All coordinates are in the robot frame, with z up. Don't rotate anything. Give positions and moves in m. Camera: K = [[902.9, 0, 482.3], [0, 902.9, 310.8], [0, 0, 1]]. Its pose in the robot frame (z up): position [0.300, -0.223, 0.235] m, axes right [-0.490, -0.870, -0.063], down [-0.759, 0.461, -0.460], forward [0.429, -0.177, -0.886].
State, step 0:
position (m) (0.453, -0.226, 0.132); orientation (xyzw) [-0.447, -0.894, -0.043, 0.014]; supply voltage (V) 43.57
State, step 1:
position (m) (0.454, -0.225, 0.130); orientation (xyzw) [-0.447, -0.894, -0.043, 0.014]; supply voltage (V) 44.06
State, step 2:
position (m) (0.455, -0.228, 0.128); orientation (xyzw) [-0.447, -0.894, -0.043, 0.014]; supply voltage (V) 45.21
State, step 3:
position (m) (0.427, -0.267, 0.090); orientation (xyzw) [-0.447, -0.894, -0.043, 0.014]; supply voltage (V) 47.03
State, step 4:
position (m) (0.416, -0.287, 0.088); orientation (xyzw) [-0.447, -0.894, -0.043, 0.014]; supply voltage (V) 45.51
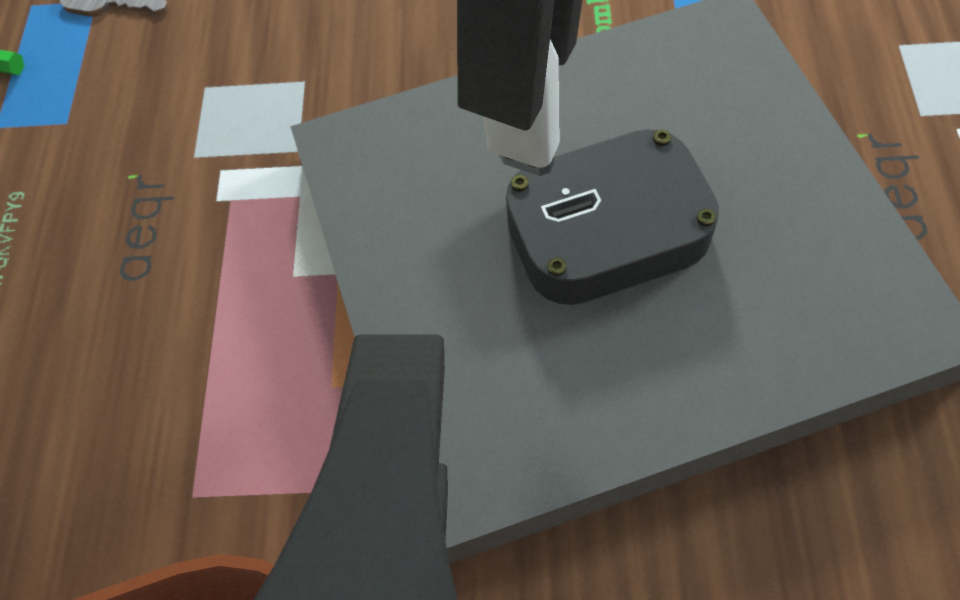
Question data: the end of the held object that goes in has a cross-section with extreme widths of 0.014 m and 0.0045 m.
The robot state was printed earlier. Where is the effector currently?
(0.416, -0.287, 0.088)
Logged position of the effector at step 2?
(0.455, -0.228, 0.128)
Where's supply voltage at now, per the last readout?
45.51 V
